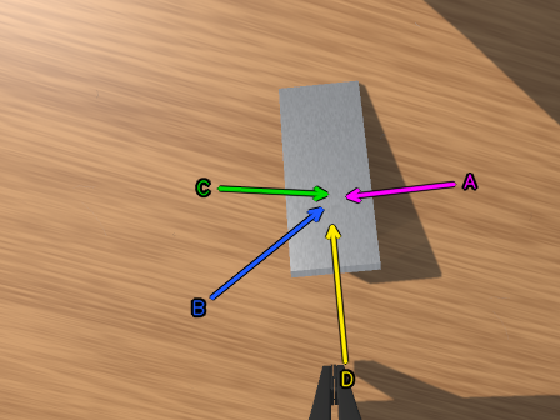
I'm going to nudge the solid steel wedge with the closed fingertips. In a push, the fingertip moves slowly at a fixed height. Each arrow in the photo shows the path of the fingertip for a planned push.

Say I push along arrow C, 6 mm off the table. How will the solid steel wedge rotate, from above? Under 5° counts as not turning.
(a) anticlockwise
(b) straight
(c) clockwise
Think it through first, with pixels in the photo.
The push goes from (220, 188) to (325, 194).
In the photo, it goes mostly right.
The center of mass is at (329, 194).
The push's line passes through the center of mass.
Pushing right, through the center of mass, slides it with almost no turn.
Answer: b
